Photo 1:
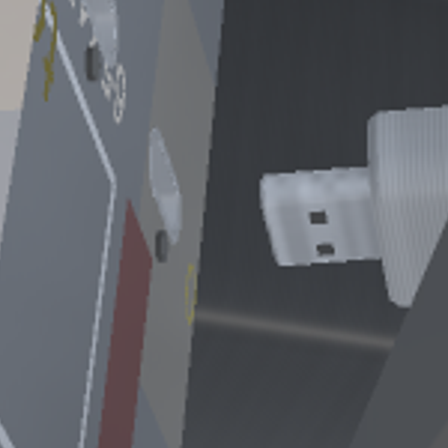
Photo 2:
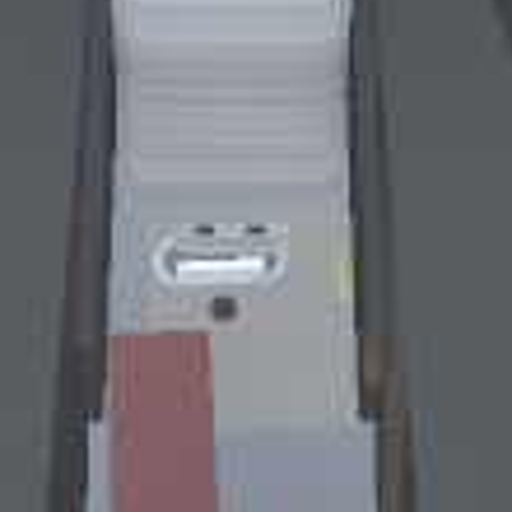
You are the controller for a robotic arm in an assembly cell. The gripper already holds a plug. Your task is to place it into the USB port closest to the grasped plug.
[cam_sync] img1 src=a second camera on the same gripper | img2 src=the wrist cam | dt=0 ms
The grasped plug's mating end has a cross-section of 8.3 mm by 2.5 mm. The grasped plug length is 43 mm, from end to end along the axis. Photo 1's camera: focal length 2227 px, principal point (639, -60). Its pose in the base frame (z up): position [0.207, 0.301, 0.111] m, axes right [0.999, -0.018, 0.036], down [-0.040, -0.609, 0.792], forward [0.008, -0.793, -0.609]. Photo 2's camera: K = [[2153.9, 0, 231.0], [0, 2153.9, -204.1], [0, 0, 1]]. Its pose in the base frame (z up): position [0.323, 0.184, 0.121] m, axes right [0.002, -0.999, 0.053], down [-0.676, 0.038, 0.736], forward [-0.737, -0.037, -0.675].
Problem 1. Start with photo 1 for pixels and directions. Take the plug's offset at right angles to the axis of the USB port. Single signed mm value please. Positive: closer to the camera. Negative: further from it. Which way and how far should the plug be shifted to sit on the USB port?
-0.8

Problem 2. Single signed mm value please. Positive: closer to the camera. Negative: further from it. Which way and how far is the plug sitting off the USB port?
0.8

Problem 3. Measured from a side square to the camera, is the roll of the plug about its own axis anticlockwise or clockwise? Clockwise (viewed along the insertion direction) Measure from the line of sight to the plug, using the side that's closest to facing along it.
clockwise

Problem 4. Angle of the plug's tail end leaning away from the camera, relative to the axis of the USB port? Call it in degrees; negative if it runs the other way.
1.9

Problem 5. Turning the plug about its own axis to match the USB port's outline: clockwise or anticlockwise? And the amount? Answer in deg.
anticlockwise, 3.0 degrees
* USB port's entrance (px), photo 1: (164, 186)
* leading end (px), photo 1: (269, 221)
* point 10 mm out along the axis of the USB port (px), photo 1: (322, 180)
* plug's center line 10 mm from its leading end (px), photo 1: (427, 208)
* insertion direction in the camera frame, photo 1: [-1.00, 0.04, -0.01]
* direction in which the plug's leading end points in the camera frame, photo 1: [-1.00, 0.08, -0.05]
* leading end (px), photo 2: (230, 241)
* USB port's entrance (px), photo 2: (220, 259)
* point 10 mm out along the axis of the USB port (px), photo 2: (220, 188)
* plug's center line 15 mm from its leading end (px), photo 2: (231, 116)
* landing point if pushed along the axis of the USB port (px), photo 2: (230, 288)
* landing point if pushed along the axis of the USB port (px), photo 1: (162, 225)

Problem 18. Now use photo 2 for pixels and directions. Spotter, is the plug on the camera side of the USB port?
Yes

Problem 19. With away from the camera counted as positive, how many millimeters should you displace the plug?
2.5 mm
